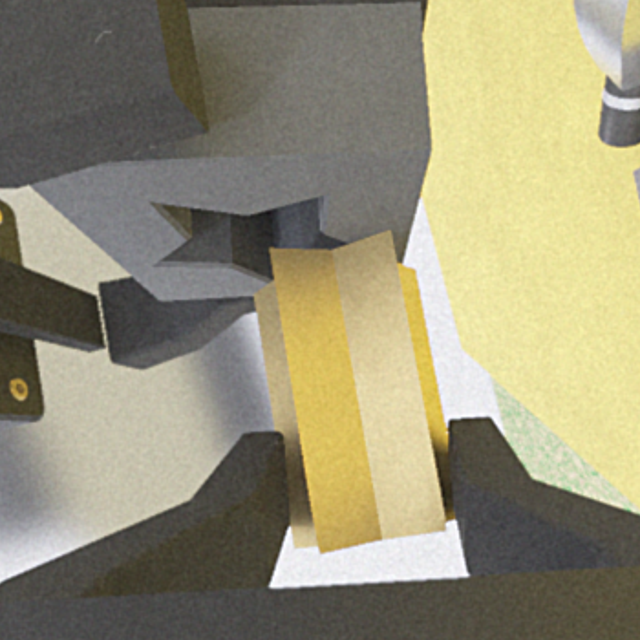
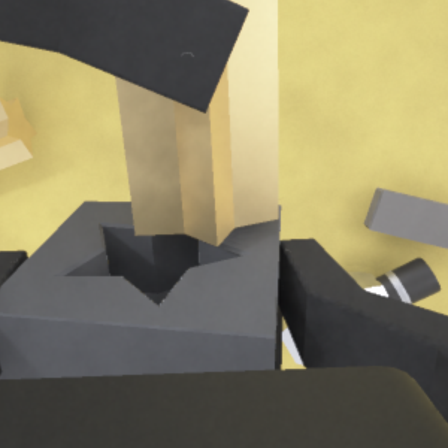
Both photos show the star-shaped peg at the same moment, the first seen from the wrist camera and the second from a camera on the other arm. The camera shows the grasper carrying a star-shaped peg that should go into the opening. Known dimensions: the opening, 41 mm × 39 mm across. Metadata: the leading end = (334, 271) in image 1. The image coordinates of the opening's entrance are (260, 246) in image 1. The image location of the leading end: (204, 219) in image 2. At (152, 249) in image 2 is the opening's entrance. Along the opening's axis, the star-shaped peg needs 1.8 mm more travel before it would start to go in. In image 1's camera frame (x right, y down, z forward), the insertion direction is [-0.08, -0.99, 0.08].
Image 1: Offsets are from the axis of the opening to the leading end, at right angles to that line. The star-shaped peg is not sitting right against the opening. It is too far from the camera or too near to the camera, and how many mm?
Too far from the camera, by 9.2 mm.

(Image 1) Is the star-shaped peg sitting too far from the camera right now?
Yes

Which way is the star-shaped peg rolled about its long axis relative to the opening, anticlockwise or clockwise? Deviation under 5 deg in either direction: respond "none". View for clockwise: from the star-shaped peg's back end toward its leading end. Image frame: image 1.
none

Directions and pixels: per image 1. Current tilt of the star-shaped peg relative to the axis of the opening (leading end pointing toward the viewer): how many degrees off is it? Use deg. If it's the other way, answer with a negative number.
-2

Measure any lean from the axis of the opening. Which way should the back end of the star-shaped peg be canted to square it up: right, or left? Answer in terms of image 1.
It should be canted left.
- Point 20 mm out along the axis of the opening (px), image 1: (266, 353)
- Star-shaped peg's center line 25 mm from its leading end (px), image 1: (355, 390)
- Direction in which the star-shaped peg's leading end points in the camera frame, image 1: [-0.18, -0.98, 0.11]
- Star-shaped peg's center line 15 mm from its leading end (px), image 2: (200, 161)
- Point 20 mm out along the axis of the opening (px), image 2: (143, 167)
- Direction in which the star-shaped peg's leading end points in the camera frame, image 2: [0.08, 0.93, 0.37]
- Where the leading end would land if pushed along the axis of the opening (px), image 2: (204, 225)
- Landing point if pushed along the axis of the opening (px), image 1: (333, 262)

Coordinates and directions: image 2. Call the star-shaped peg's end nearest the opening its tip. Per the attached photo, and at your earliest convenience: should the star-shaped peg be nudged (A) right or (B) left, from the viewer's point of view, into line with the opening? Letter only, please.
B

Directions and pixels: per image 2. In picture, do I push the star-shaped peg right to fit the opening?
No
